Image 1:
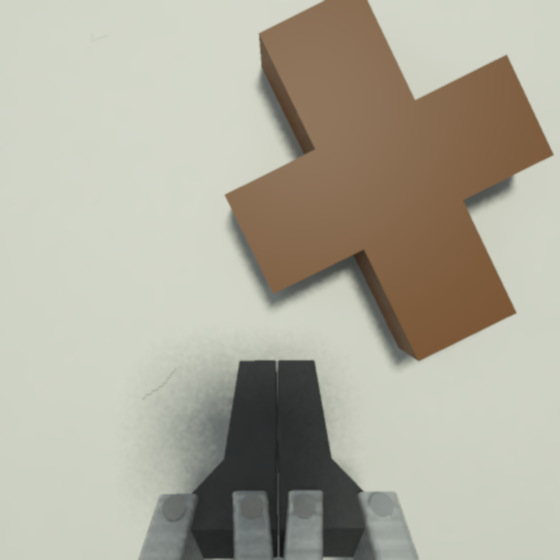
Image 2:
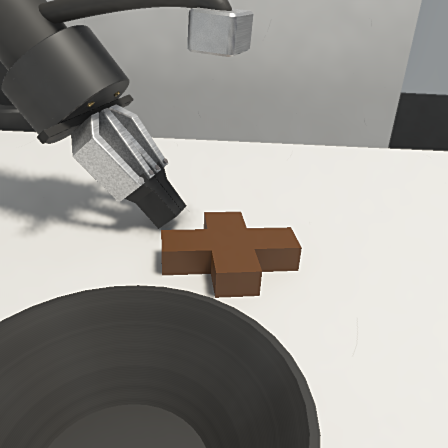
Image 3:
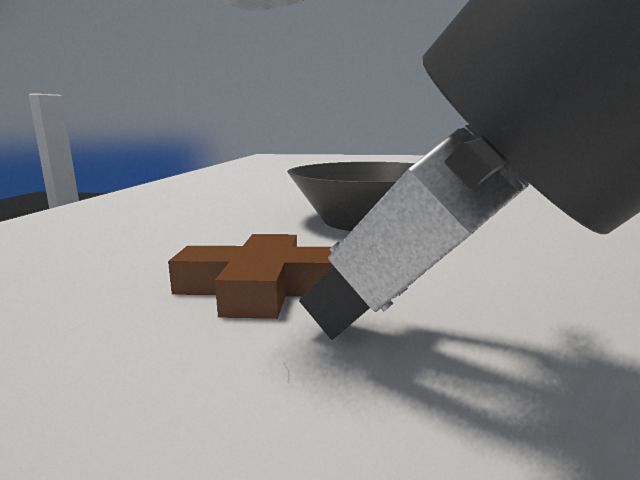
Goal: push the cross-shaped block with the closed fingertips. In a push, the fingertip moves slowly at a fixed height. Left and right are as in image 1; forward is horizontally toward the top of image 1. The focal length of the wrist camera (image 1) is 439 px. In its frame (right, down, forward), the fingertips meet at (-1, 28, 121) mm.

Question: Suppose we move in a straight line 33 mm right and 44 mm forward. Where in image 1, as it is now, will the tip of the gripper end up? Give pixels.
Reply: (400, 221)

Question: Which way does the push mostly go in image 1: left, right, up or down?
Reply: up

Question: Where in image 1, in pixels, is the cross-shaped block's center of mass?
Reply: (380, 181)

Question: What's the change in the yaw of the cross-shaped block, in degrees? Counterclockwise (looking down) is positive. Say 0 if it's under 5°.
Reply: 12
